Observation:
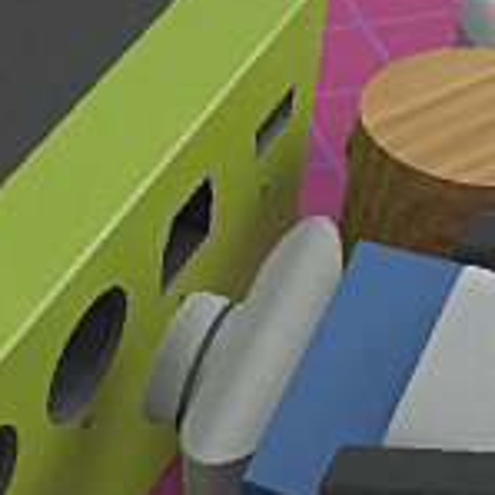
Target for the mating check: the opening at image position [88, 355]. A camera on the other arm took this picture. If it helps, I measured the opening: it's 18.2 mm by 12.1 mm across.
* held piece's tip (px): (171, 354)
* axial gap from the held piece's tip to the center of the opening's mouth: 6.4 mm
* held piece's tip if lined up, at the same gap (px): (137, 372)
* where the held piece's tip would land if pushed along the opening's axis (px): (123, 338)
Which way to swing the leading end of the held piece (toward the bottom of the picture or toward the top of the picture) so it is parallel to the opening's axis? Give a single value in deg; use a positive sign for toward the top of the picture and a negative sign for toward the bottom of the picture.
1
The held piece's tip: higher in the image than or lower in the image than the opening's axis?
higher
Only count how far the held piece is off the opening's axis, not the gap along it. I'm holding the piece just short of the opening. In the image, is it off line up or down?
up
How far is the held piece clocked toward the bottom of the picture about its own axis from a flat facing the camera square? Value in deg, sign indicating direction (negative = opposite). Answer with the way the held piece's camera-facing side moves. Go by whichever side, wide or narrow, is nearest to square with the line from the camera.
-33
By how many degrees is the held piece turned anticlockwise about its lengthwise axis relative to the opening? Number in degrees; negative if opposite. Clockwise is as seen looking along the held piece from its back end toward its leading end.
16
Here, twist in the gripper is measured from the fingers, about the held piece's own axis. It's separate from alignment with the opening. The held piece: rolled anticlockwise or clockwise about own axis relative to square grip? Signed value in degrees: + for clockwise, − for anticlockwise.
-16
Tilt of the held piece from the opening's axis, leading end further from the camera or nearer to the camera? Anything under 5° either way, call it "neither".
neither
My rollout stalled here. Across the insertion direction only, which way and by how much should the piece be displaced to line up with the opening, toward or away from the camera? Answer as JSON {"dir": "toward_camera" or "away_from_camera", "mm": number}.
{"dir": "toward_camera", "mm": 9.8}
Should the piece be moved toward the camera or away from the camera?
toward the camera
